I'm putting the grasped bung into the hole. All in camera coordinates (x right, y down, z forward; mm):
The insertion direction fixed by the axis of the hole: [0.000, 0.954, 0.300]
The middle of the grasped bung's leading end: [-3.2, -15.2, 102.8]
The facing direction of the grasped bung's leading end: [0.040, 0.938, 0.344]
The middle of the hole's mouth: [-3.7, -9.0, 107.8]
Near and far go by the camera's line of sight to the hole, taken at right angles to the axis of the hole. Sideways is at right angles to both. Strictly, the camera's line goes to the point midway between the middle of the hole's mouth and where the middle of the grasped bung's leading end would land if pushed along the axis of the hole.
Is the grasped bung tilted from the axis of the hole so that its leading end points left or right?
Right
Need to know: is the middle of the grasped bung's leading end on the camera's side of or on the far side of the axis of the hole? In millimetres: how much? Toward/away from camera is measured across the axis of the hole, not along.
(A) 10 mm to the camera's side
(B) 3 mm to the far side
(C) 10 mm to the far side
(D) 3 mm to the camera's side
D
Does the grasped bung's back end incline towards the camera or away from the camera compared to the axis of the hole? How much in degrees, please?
3° towards
